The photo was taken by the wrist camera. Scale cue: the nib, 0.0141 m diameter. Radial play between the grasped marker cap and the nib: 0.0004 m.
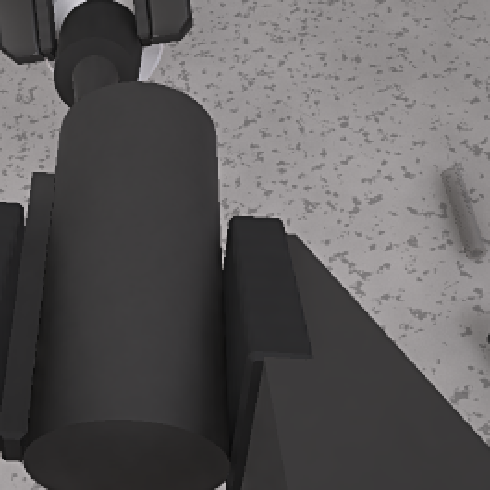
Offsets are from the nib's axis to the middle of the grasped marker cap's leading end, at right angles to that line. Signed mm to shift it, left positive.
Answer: 6.4 mm

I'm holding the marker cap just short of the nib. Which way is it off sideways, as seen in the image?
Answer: Right.

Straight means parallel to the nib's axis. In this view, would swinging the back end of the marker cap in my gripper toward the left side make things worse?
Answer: No

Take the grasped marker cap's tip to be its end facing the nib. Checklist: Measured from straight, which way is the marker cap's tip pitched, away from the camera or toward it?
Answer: The tip is pitched 19° toward the camera.

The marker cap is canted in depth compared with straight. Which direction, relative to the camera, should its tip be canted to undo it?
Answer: Away from the camera

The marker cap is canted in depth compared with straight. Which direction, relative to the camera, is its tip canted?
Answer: Toward the camera

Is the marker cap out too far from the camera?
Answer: No
